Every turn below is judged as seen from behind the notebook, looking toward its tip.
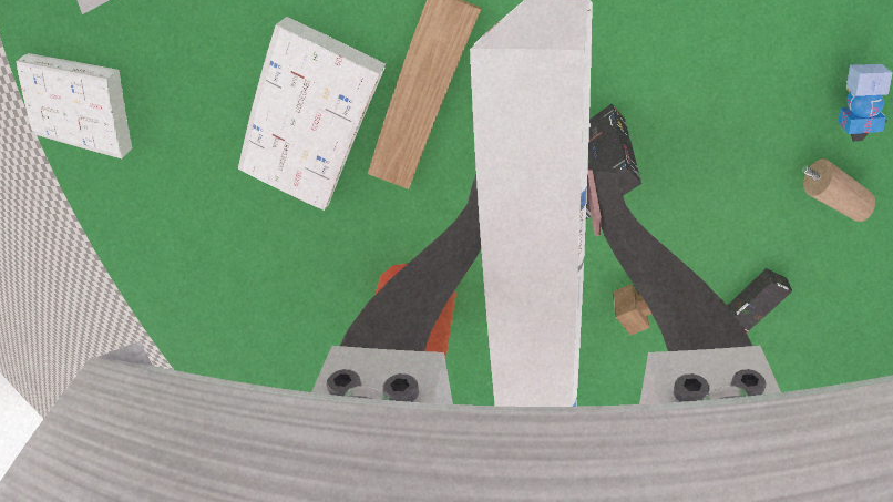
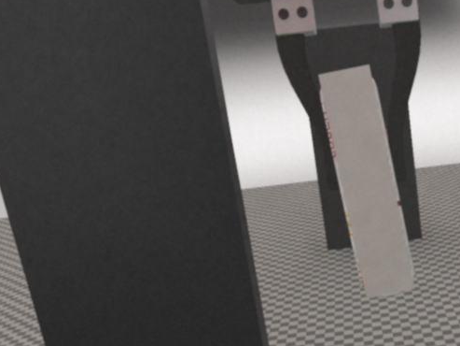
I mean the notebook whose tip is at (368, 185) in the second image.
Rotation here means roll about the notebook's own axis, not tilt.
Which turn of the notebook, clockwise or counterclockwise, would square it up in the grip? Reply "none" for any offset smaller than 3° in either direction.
counterclockwise
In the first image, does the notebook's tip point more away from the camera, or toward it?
away
